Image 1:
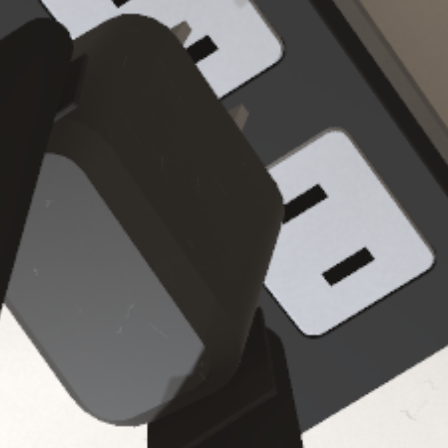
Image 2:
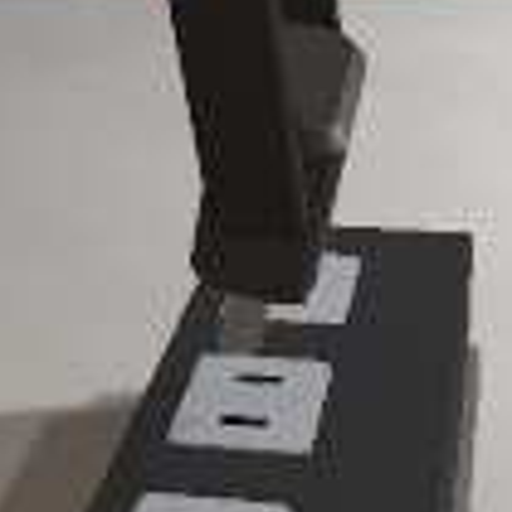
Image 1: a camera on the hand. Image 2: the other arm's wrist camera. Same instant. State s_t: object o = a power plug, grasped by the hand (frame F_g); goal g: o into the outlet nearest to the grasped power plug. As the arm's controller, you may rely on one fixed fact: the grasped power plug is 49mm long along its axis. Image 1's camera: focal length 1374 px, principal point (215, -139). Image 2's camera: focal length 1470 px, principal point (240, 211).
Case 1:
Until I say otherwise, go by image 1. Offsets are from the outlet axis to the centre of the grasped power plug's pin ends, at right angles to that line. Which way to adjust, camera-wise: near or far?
Near.
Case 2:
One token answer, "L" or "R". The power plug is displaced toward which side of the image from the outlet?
R
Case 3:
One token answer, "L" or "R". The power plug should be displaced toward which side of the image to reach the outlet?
L
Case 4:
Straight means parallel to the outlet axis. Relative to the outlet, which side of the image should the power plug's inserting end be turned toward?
Left
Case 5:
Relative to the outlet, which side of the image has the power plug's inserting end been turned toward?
Right
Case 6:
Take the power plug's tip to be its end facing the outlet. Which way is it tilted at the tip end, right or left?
right
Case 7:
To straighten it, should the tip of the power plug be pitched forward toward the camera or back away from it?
The tip should be pitched forward toward the camera.
